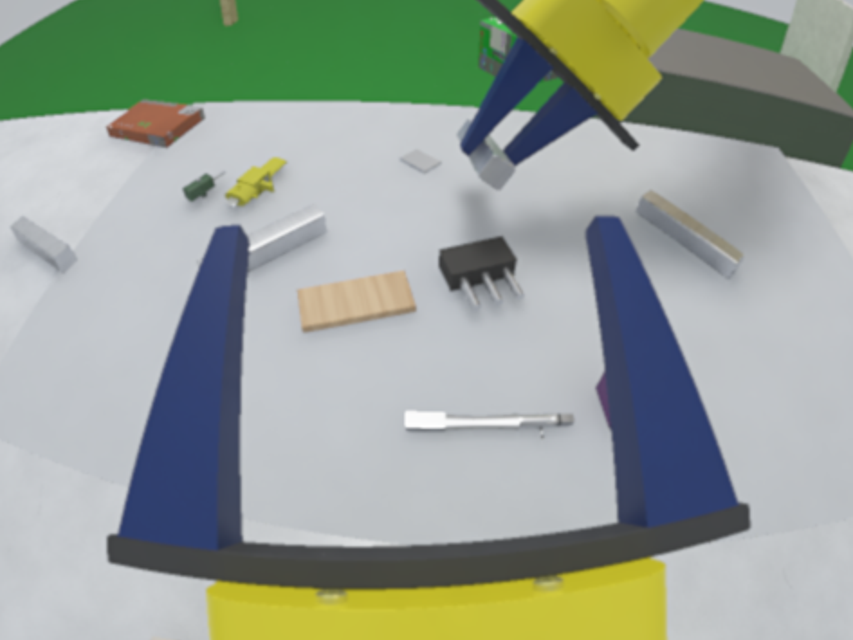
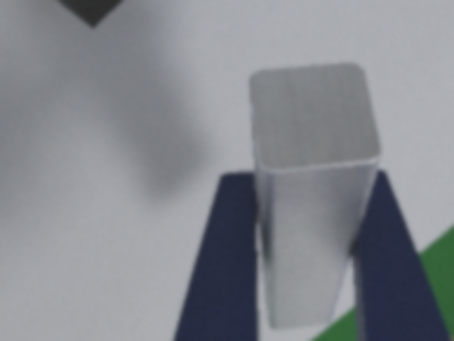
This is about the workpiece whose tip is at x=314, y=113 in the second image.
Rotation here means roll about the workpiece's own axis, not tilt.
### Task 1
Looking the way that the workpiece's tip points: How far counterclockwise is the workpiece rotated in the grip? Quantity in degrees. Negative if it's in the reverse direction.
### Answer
-6
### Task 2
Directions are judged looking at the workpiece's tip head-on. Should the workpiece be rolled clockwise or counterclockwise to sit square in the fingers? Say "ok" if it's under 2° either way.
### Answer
Clockwise
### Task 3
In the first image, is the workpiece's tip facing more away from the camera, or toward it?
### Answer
Toward
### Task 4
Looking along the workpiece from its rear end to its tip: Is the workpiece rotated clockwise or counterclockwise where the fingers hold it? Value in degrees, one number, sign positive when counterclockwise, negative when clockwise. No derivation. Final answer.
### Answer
-6
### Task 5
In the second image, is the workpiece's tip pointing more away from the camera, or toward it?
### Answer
Toward
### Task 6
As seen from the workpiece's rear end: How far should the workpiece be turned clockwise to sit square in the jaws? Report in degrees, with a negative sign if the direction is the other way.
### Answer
-6
